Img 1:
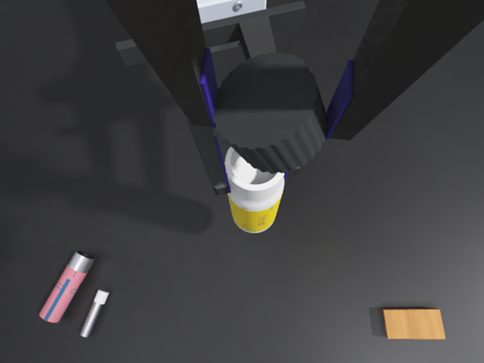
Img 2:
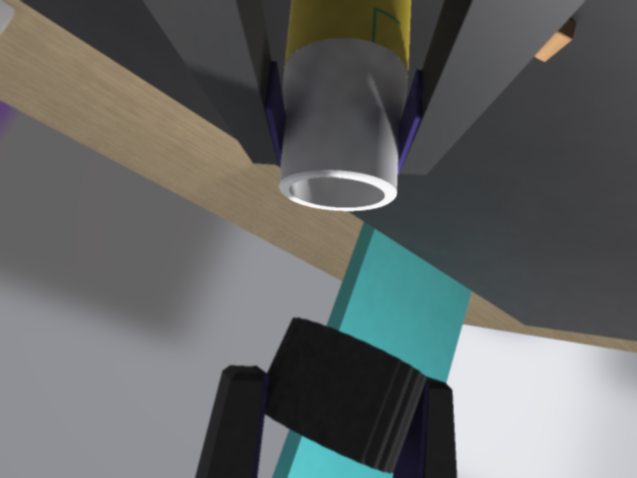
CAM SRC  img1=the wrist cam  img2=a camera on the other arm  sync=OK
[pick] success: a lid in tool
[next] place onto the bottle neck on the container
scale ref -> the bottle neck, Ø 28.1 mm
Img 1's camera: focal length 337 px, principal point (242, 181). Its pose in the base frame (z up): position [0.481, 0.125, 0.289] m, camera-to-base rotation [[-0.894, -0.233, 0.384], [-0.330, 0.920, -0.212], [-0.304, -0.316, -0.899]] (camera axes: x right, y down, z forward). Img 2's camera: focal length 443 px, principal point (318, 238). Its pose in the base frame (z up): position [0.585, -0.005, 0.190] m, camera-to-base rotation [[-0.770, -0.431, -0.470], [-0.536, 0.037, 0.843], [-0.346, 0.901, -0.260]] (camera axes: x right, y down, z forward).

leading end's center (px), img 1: (280, 129)
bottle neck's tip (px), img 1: (255, 161)
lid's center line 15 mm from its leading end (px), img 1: (267, 108)
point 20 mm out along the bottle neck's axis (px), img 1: (256, 141)
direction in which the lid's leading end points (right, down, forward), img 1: [0.38, 0.33, 0.87]
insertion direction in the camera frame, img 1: [0.03, 0.34, 0.94]
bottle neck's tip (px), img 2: (337, 194)
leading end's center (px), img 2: (357, 348)
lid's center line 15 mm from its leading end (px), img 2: (331, 411)
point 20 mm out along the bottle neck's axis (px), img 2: (331, 277)
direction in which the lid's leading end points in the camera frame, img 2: [0.41, -0.87, 0.29]
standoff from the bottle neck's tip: 35.5 mm
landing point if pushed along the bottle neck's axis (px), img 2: (365, 202)
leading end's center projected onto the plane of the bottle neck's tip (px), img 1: (274, 167)
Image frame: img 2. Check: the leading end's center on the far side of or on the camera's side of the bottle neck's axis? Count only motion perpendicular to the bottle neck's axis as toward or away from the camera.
far side
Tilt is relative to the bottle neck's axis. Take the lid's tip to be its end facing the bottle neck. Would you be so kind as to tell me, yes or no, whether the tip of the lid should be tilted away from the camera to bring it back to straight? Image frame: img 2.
No
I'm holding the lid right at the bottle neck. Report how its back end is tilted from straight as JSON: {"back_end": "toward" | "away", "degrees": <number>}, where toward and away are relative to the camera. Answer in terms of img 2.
{"back_end": "toward", "degrees": 7.1}
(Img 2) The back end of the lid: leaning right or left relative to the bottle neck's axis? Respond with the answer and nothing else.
left
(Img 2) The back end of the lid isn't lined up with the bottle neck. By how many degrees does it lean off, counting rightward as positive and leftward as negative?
-19.4°
